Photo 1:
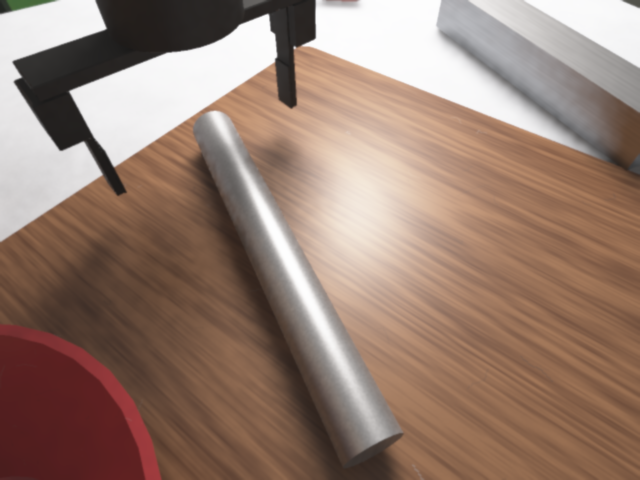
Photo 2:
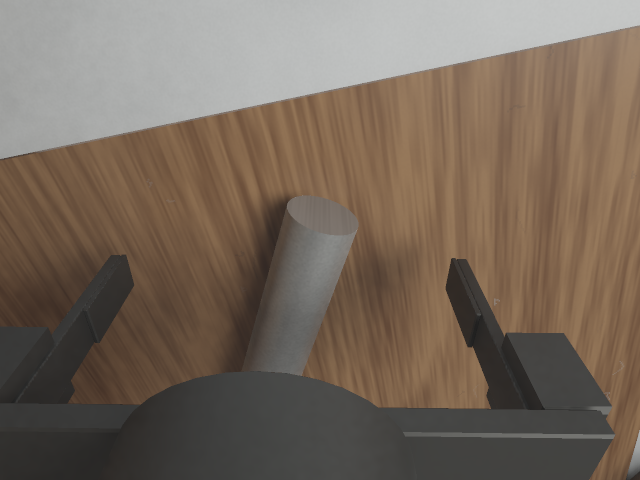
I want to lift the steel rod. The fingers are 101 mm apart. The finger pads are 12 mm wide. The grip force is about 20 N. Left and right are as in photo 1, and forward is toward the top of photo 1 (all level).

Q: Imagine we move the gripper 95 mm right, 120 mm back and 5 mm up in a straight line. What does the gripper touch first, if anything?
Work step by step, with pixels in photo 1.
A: Path of the gripper's tip: (210, 141) to (420, 349)
Height above the table: 18 mm to 23 mm
Nothing is in the way.
Answer: Nothing
